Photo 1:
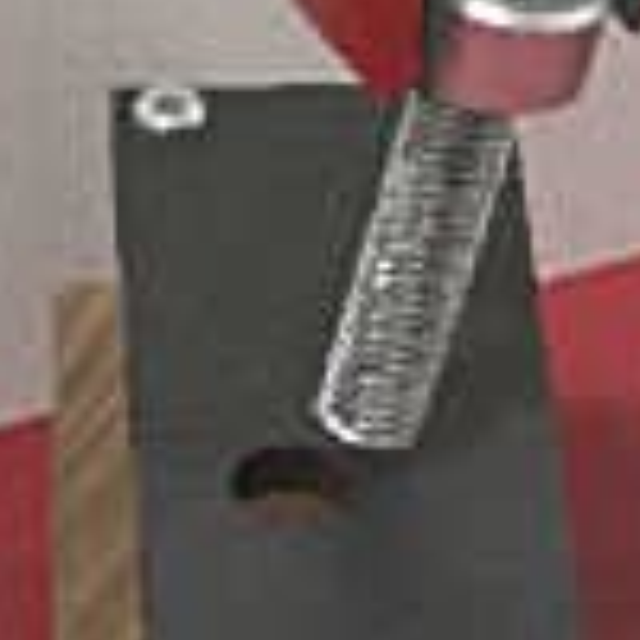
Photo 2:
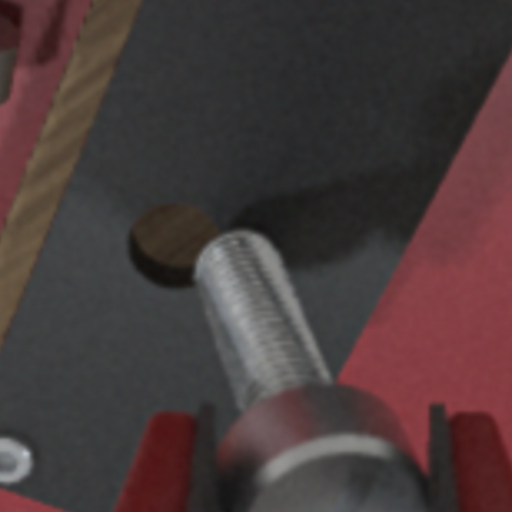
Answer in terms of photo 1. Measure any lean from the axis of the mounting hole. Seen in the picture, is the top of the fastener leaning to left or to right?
right
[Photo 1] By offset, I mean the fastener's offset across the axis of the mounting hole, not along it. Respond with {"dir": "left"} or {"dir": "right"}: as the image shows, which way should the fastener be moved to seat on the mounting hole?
{"dir": "left"}
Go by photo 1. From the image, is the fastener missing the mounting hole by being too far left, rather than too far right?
No
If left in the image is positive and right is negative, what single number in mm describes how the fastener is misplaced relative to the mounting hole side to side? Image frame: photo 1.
-7 mm
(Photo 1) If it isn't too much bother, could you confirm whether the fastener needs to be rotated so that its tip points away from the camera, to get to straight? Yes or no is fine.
Yes
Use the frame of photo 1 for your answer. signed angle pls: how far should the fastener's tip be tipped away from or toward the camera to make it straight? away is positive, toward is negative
+6°
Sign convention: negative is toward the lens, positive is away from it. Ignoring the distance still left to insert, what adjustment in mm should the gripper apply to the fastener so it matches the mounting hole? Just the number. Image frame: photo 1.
-4
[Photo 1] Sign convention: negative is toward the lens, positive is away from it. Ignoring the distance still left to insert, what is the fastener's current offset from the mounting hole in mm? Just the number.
4
